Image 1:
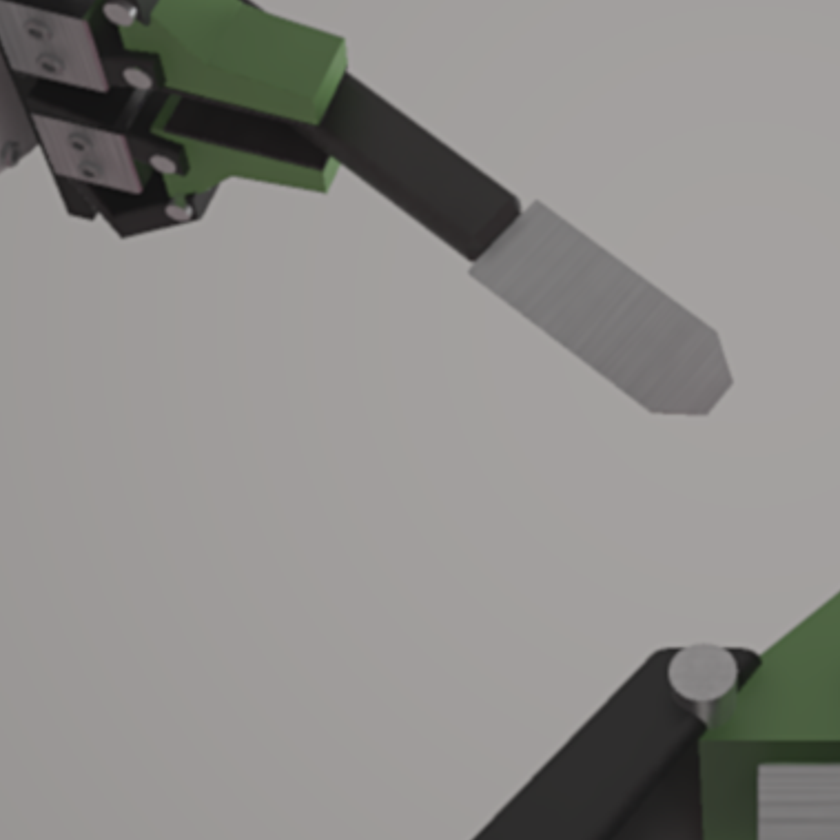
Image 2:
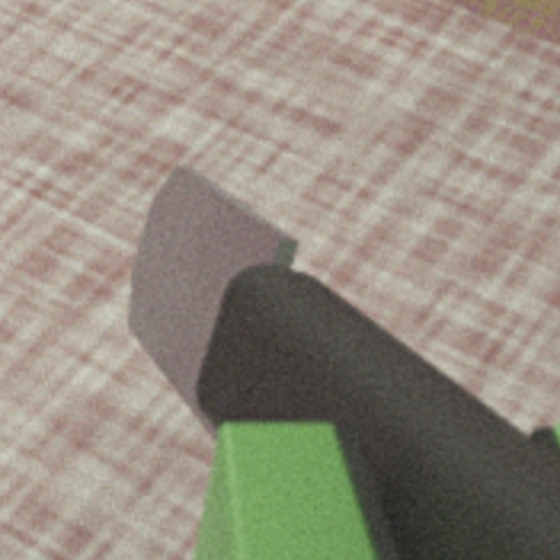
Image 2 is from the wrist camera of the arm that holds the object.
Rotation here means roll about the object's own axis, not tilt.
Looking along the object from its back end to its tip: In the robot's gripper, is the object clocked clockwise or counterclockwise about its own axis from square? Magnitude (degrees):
clockwise, 14.1 degrees
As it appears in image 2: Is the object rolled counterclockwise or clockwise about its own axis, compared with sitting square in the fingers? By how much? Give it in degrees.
clockwise, 14.1 degrees
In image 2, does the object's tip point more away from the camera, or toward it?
away
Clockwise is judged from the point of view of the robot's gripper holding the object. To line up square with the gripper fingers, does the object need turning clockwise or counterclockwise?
counterclockwise
